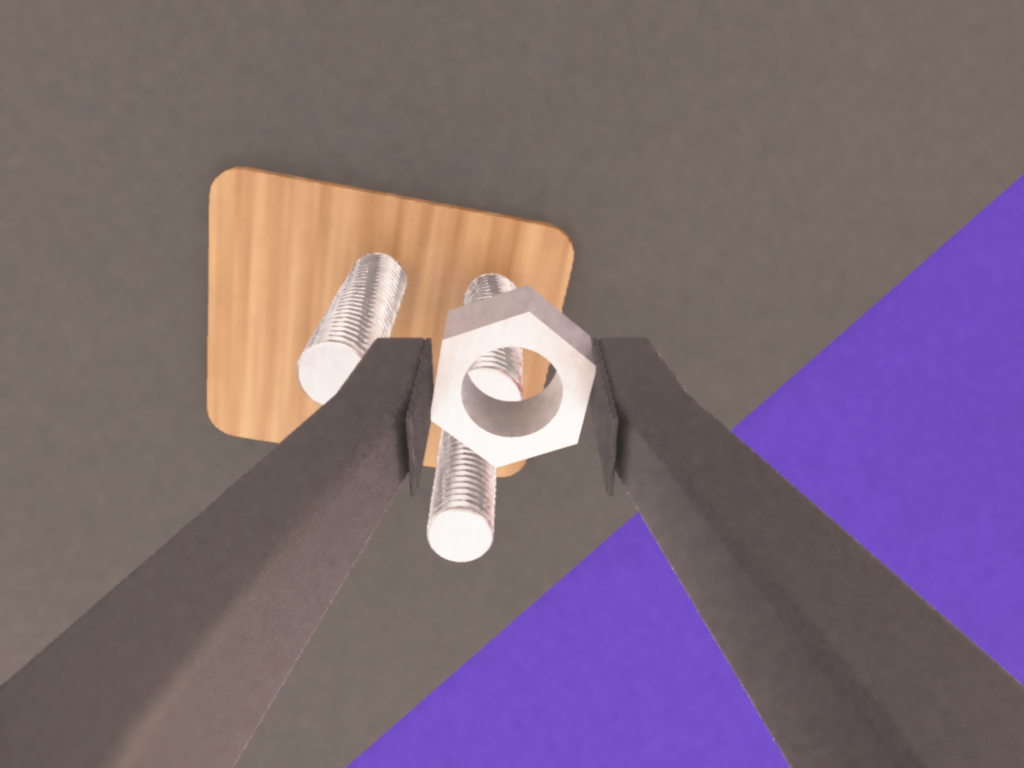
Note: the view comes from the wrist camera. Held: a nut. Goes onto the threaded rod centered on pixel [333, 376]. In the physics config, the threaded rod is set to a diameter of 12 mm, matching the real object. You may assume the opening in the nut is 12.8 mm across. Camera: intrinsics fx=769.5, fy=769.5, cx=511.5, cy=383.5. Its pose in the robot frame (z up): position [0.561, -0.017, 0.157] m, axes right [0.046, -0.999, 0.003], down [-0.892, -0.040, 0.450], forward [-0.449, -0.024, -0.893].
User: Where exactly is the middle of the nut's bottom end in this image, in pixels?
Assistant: (511, 359)
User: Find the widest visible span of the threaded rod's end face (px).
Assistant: 75 px
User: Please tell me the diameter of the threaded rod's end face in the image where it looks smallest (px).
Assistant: 64 px
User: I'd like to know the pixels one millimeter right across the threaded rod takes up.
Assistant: 6.5
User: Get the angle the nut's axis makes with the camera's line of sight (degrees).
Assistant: 25 degrees
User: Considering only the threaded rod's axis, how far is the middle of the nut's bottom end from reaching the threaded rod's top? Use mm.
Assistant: 12 mm
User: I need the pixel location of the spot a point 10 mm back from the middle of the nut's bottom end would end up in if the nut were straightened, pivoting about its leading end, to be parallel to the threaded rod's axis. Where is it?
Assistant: (512, 393)
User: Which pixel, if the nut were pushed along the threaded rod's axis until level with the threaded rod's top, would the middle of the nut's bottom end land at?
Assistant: (511, 326)
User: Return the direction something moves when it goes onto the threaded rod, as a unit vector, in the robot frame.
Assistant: [0.00, 0.00, -1.00]
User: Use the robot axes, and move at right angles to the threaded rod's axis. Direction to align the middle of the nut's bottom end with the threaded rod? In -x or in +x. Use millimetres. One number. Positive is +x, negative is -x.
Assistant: -10
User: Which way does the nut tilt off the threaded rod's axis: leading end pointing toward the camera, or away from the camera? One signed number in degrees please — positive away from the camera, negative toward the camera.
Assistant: 0
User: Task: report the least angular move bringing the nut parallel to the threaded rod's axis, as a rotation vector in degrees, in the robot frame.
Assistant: [0, 0, 0]
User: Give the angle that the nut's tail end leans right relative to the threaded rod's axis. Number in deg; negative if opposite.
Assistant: 0
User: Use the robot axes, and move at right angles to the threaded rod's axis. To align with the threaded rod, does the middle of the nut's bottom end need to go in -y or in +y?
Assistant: +y
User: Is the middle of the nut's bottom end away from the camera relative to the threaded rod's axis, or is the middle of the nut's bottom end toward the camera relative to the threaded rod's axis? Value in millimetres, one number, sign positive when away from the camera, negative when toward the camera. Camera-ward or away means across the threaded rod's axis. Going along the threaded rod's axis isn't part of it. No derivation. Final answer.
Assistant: -16
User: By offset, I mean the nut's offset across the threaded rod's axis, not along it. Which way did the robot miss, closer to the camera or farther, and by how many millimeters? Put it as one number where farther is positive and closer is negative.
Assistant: -16 mm
